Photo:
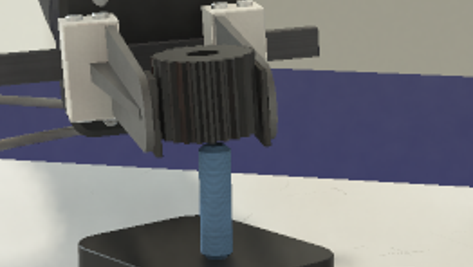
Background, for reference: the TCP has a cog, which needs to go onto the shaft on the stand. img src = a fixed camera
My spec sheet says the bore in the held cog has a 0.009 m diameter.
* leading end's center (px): x=208, y=132

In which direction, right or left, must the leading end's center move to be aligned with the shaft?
right

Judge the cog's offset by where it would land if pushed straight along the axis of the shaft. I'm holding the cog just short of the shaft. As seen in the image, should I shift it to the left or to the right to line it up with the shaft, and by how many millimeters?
To the right, 1 mm
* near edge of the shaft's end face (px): x=214, y=146
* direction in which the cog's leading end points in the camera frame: [0.05, 0.97, 0.24]
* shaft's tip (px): x=214, y=144

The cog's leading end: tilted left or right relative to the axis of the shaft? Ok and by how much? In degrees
3 deg right

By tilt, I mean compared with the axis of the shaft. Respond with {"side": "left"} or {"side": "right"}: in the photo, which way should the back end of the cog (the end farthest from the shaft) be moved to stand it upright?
{"side": "right"}
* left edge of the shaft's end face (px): x=203, y=144

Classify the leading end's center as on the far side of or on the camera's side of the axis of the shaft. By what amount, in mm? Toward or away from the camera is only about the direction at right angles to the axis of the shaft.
Unclear from this view: probably between 5 mm to the camera's side and 5 mm to the far side. A closer look or another angle would help.
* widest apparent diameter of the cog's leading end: 93 px
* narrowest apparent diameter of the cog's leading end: 19 px
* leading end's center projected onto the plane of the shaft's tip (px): x=208, y=143
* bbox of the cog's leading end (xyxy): [162, 122, 254, 143]
